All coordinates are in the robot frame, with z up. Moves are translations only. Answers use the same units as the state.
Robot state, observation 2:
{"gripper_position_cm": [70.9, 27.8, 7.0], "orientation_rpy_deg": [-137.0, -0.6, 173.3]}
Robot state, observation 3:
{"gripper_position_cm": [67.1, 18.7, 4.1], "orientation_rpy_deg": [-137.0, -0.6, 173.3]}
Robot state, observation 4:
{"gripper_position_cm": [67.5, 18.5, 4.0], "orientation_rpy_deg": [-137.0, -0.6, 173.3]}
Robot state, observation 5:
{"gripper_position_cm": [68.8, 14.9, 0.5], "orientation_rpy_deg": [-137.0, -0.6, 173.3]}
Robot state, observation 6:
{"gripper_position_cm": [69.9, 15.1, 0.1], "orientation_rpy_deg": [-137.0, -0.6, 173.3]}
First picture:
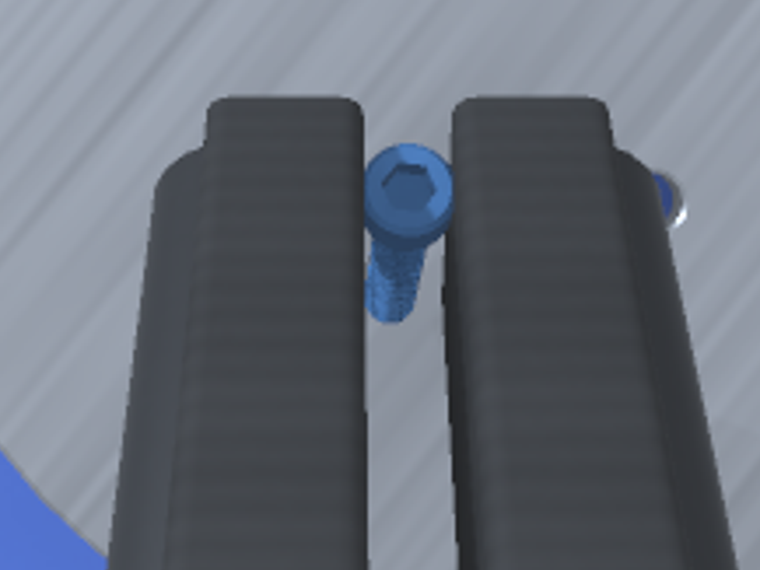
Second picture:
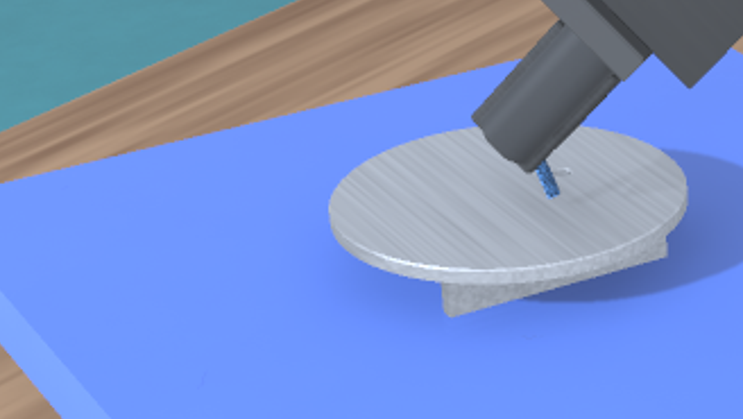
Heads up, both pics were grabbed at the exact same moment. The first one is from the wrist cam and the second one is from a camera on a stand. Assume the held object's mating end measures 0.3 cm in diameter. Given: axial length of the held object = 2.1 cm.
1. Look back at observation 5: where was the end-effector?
[68.8, 14.9, 0.5]

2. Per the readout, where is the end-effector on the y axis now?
15.1 cm

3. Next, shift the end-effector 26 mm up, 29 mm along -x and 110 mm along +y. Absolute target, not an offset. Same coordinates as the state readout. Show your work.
Now at [69.9, 15.1, 0.1]
Move by [-2.9, 11.0, 2.6]
x: 69.9 - 2.9 = 67.0
y: 15.1 + 11.0 = 26.1
z: 0.1 + 2.6 = 2.7
Answer: [67.0, 26.1, 2.7]
